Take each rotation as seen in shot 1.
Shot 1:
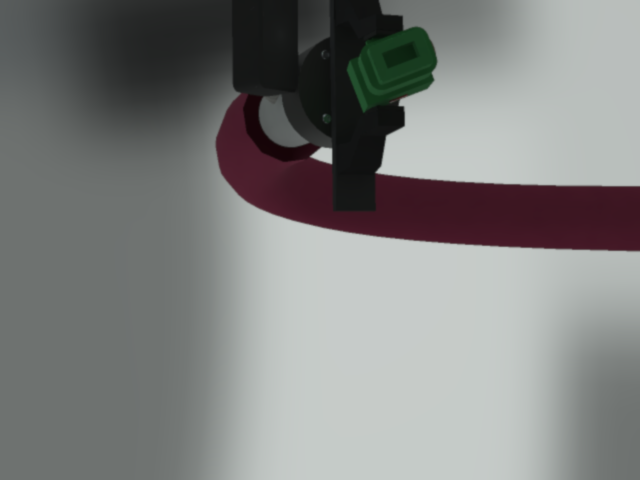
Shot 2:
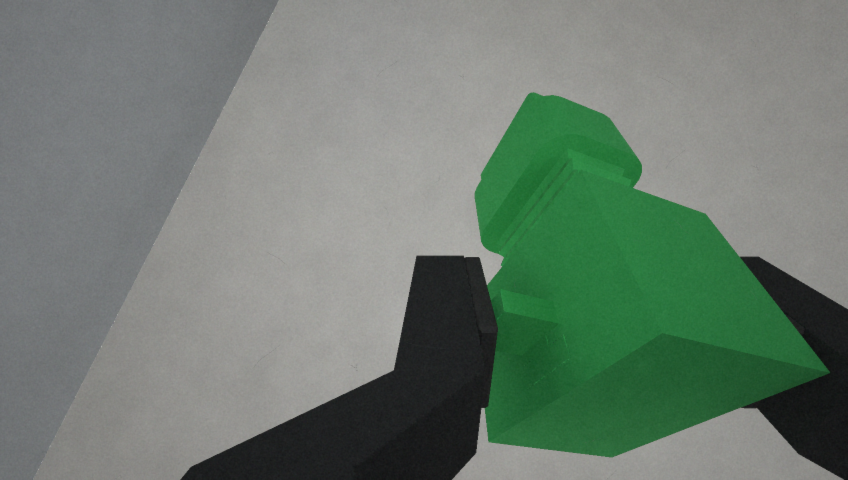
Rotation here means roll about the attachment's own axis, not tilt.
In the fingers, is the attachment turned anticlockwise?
Yes

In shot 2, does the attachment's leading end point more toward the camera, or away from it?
Away

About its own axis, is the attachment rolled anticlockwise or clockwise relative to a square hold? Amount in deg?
Anticlockwise, 20°
